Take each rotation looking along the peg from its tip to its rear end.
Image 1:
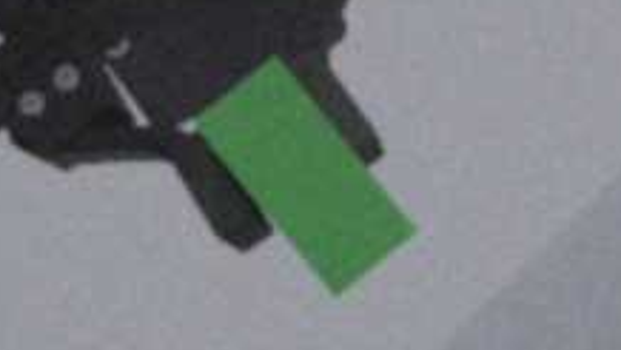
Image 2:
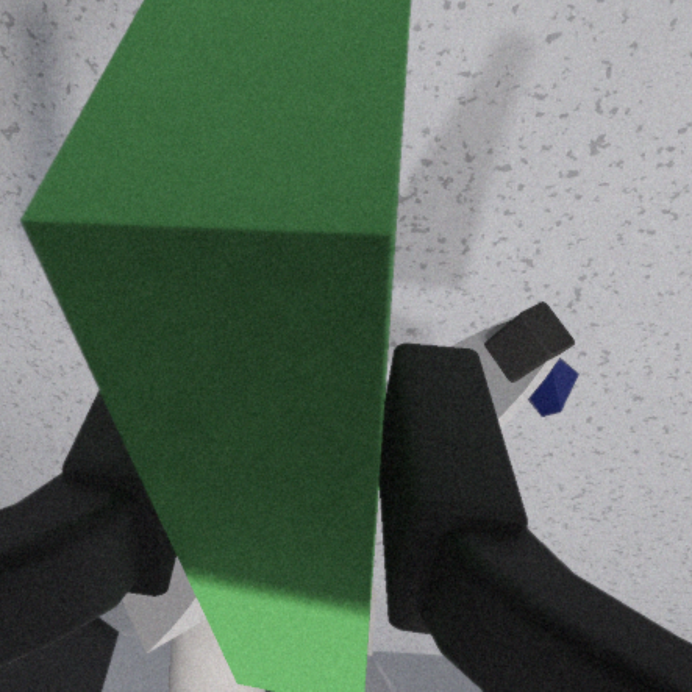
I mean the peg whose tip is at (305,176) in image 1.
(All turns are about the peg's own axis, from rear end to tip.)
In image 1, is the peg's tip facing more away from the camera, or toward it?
Toward

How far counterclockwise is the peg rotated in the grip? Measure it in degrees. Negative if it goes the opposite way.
3.7
